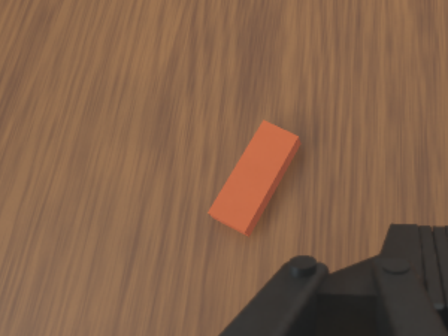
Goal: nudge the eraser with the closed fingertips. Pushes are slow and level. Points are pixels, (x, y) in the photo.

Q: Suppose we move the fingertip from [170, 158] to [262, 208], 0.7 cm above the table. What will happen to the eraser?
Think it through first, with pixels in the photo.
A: In the photo, it goes mostly right.
The center of mass is at [256, 176].
The push's line passes below the center of mass.
Pushing right, below the center of mass, turns it counterclockwise.
Answer: It slides, and turns counterclockwise by about 65° (seen from above).
